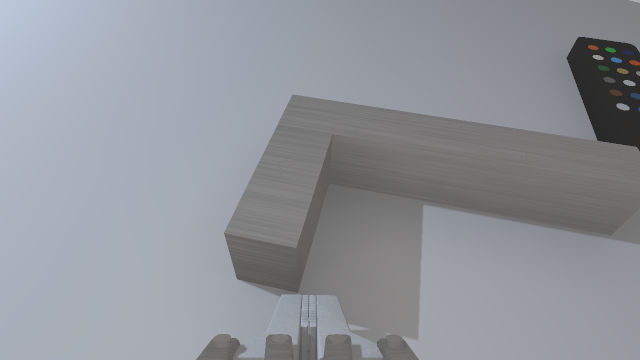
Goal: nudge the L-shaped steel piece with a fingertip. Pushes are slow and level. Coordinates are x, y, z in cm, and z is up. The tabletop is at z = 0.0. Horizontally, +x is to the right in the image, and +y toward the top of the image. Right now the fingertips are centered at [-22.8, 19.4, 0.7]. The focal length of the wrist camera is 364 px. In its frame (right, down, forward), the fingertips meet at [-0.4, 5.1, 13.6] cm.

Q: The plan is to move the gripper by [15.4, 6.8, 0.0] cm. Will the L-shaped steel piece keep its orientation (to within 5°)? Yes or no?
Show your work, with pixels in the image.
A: The push goes from [309, 317] to [613, 189].
In the image, it goes mostly right.
The center of mass is at [405, 172]. Projected to the push's height, it's at [401, 185].
The push's line passes below the center of mass.
Pushing right, below the center of mass, turns it counterclockwise.
Answer: No
